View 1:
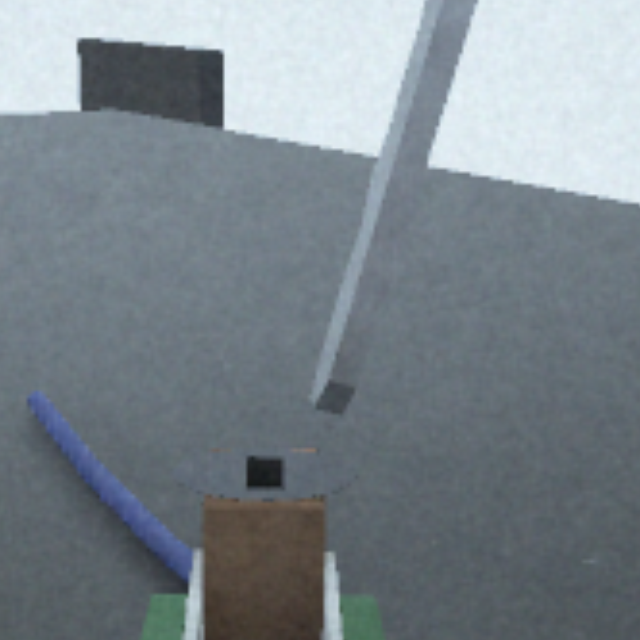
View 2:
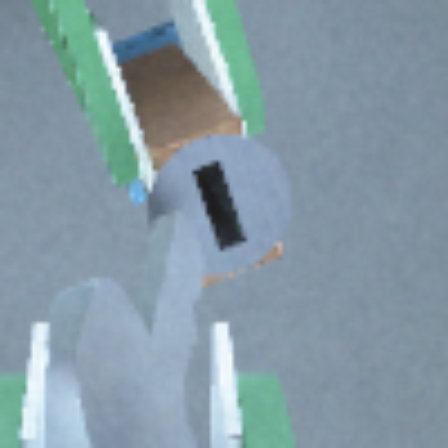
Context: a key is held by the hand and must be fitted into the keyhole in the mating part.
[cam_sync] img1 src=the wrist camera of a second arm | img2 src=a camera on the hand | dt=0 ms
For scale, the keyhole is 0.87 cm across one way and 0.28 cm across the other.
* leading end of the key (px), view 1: (325, 406)
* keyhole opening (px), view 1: (265, 473)
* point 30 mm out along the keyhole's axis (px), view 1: (270, 50)
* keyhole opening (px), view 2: (219, 206)
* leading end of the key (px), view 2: (186, 241)
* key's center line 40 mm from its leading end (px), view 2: (146, 437)
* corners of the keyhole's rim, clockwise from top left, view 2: (192, 170), (219, 159), (246, 240), (219, 251)
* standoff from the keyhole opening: 5 mm
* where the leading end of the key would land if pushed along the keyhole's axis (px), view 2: (176, 224)
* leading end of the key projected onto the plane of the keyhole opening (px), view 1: (324, 473)

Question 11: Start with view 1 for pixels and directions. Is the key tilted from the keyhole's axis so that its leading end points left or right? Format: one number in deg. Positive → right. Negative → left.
-15

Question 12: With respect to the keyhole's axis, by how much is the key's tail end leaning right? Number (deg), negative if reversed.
15

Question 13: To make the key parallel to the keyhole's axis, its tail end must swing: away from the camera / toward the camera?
away

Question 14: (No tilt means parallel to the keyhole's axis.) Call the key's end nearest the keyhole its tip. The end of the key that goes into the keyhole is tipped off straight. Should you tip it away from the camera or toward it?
toward

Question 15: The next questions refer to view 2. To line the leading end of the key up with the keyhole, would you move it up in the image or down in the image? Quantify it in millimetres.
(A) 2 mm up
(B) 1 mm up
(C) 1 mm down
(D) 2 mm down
A

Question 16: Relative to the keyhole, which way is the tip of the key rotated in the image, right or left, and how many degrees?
Right, 15 degrees

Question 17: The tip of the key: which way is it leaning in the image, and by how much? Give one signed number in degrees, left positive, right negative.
-15°

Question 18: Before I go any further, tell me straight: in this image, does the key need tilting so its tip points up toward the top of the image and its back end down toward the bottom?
No
